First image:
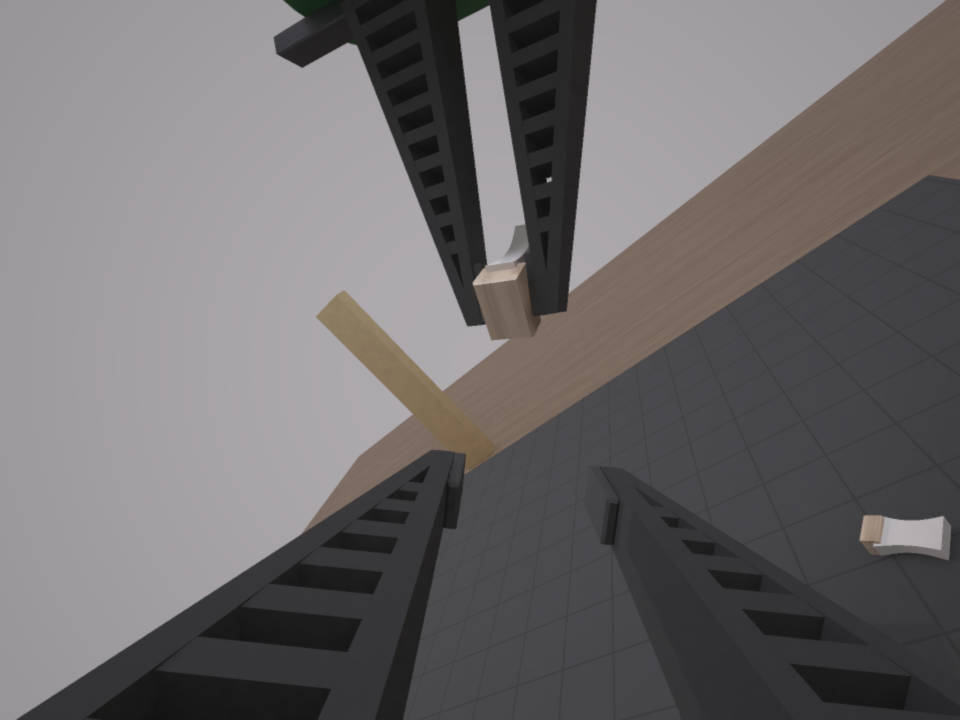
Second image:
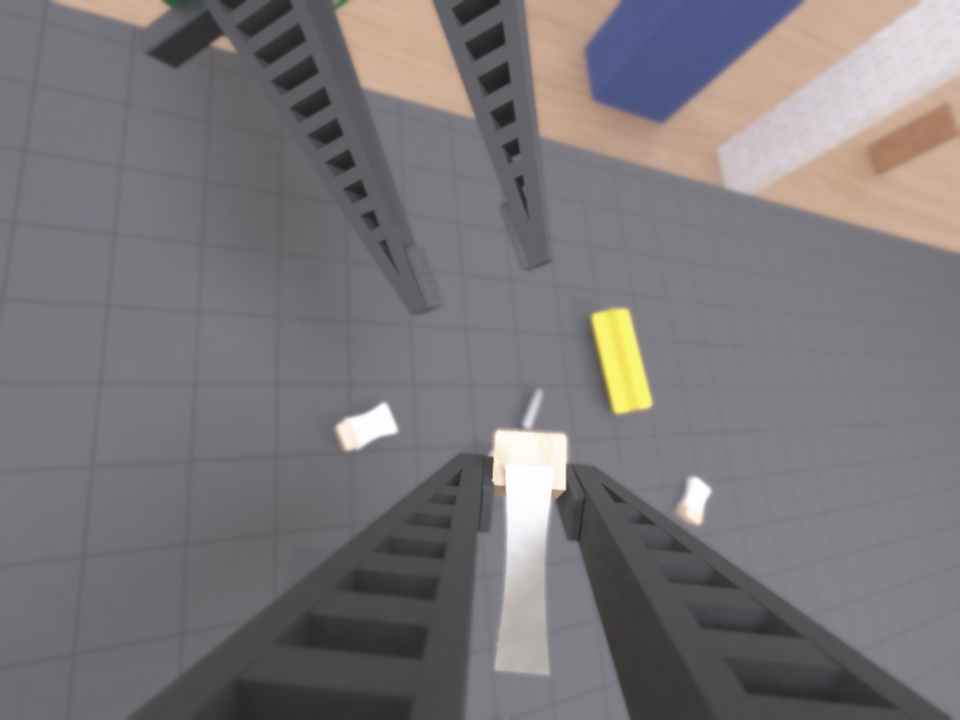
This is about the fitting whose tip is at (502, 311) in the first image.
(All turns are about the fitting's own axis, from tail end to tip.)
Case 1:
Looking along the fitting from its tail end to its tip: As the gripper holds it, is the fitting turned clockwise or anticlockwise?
Anticlockwise
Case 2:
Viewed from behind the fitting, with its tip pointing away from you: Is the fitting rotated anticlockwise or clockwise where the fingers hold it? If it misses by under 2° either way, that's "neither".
Anticlockwise
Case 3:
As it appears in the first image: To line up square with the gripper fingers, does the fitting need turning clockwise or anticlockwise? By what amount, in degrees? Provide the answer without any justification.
4° anticlockwise
